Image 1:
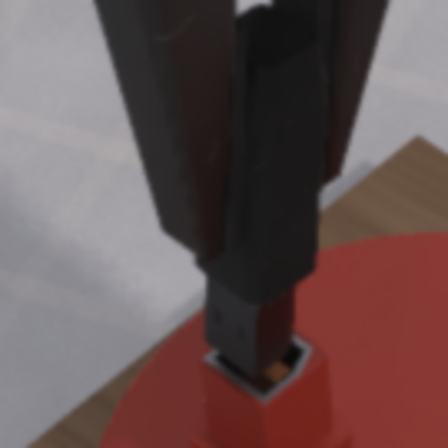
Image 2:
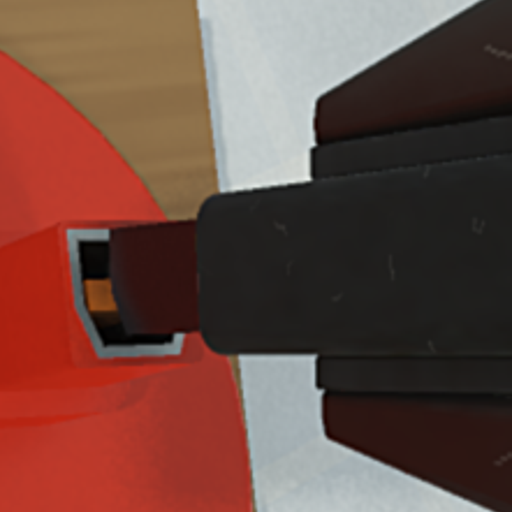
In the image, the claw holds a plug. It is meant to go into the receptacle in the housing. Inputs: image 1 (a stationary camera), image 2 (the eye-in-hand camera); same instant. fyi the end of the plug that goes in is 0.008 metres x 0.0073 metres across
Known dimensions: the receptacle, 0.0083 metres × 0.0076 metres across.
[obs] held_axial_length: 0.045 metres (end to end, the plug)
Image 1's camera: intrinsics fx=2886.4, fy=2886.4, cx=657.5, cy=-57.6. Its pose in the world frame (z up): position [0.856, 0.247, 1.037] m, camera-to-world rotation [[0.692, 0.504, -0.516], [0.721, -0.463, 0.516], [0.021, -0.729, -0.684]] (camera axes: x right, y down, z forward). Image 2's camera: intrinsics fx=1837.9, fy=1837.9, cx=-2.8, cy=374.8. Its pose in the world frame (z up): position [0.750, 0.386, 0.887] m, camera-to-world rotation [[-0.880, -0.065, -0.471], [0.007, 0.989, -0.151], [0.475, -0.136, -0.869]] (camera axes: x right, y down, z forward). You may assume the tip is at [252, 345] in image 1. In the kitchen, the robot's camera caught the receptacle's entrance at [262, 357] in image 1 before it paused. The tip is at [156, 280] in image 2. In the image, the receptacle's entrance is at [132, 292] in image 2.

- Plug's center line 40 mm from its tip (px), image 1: [262, 70]
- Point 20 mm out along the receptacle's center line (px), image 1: [249, 239]
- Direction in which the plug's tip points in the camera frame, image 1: [-0.11, 0.80, 0.59]
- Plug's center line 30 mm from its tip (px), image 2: [461, 260]
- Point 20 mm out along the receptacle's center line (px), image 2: [308, 235]
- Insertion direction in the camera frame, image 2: [-0.48, 0.14, 0.87]
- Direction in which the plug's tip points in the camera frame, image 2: [-0.49, -0.01, 0.87]
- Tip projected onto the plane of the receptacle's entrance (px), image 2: [142, 285]
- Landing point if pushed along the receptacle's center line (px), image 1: [253, 355]
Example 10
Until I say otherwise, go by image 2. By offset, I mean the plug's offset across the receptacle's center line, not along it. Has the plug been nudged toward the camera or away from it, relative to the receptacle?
Away from it
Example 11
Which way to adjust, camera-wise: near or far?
Near.
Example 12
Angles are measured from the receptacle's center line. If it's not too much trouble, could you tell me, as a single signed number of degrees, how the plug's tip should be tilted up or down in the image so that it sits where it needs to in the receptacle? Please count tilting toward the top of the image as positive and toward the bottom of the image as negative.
-8.1°
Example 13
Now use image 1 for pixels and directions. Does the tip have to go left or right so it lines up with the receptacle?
Right
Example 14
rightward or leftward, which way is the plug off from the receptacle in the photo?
leftward
